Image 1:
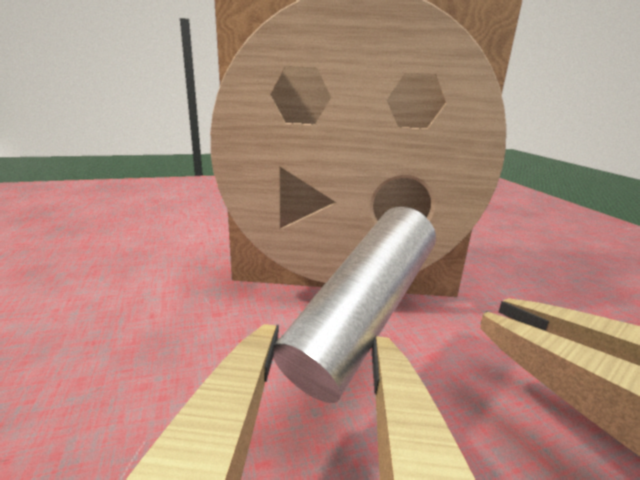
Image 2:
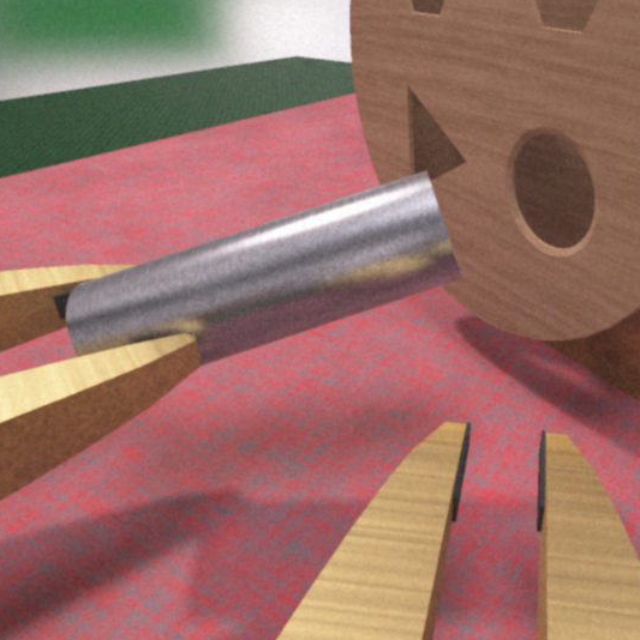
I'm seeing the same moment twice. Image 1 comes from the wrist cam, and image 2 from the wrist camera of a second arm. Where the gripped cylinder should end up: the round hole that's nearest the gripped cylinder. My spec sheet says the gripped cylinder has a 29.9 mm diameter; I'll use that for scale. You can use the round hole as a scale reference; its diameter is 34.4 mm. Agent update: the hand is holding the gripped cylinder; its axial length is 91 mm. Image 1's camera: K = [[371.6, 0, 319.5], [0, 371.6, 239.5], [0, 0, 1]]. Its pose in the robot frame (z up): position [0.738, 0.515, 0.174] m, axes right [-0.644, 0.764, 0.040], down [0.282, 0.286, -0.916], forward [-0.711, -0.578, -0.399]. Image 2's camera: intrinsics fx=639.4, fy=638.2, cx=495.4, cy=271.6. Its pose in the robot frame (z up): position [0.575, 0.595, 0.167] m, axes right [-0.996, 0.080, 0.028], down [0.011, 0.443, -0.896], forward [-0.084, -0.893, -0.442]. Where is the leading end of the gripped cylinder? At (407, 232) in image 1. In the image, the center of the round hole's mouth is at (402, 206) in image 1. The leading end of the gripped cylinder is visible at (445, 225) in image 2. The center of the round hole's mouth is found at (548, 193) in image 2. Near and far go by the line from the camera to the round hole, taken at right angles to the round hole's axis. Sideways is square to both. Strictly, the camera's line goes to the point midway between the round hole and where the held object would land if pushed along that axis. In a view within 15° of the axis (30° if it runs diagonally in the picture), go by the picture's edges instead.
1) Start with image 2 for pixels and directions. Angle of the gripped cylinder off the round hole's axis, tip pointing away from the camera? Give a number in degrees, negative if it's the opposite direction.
-34

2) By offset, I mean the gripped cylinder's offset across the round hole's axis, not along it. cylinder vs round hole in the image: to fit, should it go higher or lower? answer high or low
high

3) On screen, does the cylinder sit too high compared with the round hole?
No

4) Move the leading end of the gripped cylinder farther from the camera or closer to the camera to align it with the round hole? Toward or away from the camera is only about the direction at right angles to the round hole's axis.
Closer

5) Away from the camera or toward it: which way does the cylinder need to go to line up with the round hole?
toward

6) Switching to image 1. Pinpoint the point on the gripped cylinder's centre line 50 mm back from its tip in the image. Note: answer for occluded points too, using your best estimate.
(360, 297)

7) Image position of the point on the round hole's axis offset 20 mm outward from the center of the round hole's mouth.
(406, 218)

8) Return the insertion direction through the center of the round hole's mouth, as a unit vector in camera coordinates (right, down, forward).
[0.08, -0.40, 0.92]

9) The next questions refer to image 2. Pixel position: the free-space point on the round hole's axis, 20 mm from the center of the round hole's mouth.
(496, 207)

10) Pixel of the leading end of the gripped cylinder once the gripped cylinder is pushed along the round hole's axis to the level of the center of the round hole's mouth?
(543, 197)

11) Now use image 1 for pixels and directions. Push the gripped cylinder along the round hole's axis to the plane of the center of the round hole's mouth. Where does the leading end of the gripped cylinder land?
(398, 209)

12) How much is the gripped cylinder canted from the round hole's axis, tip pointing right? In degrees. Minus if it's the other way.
34

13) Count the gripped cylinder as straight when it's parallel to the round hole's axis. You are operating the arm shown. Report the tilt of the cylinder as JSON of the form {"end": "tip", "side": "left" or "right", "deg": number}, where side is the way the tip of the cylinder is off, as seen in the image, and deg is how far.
{"end": "tip", "side": "right", "deg": 34}
